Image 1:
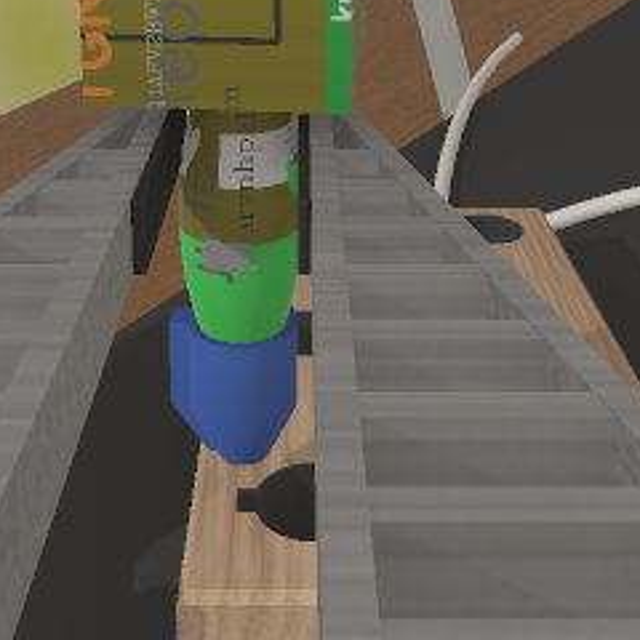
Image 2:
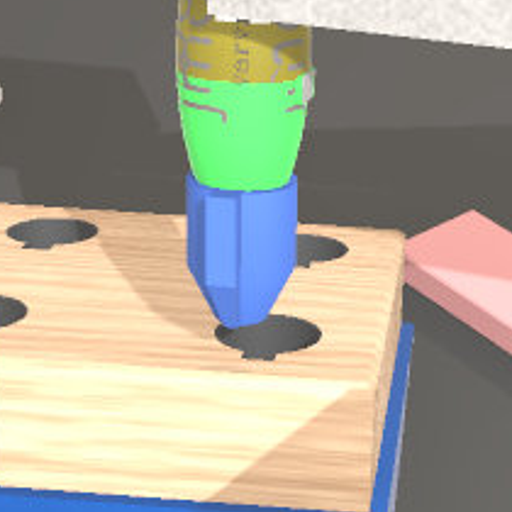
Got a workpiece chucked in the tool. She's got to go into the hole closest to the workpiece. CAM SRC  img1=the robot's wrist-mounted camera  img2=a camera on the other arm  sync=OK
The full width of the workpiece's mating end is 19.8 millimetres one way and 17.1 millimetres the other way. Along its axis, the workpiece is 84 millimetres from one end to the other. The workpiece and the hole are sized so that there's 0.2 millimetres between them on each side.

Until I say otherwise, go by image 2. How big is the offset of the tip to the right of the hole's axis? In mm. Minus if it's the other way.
-4
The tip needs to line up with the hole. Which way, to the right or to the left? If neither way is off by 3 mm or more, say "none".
right
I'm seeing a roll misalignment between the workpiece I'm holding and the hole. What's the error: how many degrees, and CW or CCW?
6.5° CW
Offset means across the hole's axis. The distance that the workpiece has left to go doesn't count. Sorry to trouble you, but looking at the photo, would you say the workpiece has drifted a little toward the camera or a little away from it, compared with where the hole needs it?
toward
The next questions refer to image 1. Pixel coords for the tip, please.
(244, 449)
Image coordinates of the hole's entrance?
(310, 500)
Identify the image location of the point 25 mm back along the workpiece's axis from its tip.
(242, 304)
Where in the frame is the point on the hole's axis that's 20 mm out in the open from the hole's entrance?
(311, 384)
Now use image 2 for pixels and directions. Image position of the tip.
(240, 315)
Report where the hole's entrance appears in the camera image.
(268, 332)
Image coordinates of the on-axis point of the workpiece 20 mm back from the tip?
(242, 194)
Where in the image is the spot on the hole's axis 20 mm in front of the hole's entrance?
(270, 218)
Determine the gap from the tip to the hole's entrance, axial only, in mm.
7
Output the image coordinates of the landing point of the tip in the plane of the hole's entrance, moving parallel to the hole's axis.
(240, 355)
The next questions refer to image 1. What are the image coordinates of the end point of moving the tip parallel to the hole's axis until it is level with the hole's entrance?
(244, 487)
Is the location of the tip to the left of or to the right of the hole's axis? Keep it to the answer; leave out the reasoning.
left
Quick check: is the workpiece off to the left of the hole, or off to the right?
It's off to the left.
